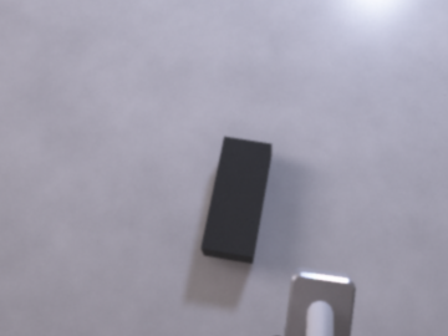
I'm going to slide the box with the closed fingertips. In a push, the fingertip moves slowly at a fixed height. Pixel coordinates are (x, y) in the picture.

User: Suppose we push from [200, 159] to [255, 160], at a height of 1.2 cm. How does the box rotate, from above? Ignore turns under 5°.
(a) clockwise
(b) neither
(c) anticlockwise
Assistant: a
